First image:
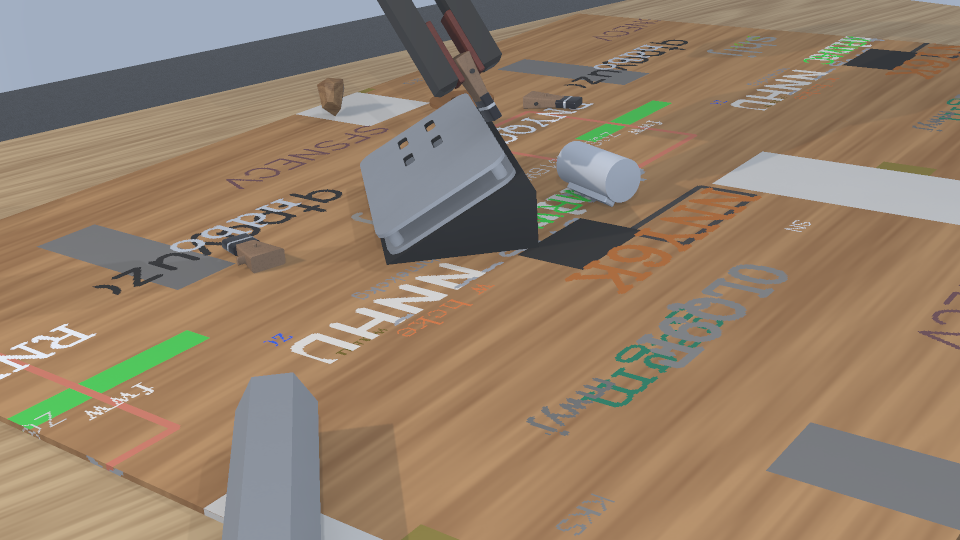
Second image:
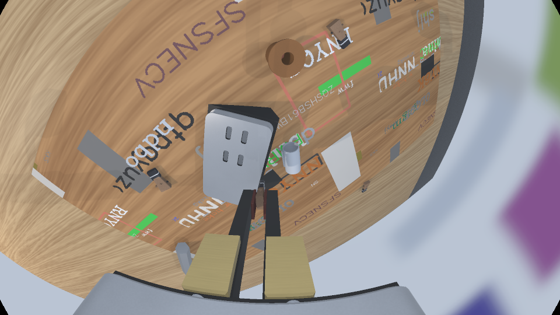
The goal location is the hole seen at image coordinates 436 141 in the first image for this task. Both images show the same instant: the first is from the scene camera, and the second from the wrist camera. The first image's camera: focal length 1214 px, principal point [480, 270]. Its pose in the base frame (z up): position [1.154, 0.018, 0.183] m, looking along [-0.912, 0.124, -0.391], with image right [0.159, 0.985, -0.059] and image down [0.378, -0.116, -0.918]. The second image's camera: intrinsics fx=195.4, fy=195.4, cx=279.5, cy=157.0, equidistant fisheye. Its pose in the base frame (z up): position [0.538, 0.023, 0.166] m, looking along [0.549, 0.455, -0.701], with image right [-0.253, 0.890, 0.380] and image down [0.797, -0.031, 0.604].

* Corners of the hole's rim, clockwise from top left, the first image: [430, 140], [439, 134], [442, 142], [434, 148]
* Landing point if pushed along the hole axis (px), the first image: [495, 121]
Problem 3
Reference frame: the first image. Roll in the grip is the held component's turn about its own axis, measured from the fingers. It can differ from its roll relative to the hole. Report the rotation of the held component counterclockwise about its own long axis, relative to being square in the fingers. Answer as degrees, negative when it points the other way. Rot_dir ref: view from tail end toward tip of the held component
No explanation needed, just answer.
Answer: 4
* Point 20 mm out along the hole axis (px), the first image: [411, 104]
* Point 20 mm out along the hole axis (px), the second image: [234, 173]
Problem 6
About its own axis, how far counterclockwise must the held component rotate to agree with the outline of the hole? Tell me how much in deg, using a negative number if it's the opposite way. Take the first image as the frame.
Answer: -18
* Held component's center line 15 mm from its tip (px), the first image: [475, 88]
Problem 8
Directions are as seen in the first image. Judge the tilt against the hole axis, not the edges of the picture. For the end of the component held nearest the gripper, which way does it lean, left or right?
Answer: right
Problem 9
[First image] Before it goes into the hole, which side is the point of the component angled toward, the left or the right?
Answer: It's angled toward the left.
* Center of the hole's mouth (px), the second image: [240, 160]
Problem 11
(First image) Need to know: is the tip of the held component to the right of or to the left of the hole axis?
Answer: Right
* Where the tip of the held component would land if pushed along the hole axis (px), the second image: [262, 184]
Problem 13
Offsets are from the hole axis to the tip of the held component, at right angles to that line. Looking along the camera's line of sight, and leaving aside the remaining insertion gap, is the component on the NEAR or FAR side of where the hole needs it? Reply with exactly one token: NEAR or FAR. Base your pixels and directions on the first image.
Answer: NEAR
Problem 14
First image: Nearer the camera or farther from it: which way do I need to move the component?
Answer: Farther from it.
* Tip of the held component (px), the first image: [494, 118]
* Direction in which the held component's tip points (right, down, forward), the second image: [0.01, -0.40, 0.92]
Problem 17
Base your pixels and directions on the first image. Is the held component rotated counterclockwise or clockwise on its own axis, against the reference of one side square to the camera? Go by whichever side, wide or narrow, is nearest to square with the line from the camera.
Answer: Counterclockwise
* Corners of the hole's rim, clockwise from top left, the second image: [238, 154], [243, 155], [241, 166], [237, 165]
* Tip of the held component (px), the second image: [262, 185]
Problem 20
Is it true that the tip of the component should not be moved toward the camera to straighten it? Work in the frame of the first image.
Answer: Yes
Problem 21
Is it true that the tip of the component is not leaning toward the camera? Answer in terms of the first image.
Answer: No
